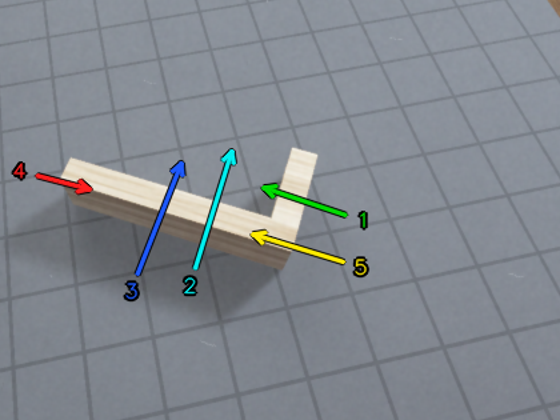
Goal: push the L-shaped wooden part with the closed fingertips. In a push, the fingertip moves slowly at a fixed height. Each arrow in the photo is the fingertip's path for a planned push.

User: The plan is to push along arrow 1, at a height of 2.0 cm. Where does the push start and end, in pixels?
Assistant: From (345, 215) to (264, 187)

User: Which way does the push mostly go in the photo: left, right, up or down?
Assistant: left

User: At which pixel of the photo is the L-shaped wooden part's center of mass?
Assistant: (206, 210)

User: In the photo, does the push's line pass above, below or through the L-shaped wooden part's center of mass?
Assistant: Above it

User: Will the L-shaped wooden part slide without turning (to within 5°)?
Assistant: No
